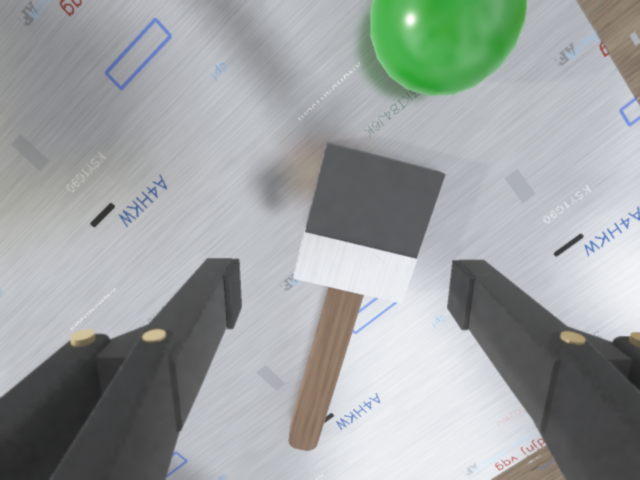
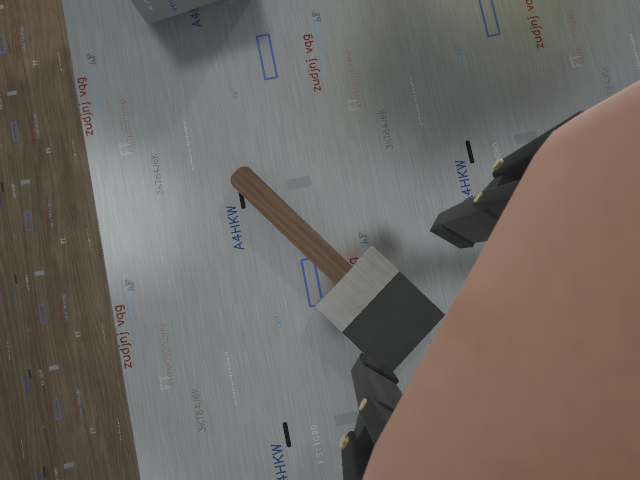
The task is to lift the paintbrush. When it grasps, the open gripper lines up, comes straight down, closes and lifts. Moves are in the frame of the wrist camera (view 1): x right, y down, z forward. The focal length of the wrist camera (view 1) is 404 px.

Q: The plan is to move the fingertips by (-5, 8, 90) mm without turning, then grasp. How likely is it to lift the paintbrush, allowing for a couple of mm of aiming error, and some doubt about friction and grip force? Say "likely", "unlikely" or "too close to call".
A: unlikely

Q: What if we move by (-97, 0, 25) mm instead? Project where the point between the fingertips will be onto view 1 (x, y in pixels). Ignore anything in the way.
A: (107, 277)

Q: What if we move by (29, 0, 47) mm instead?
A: (400, 272)
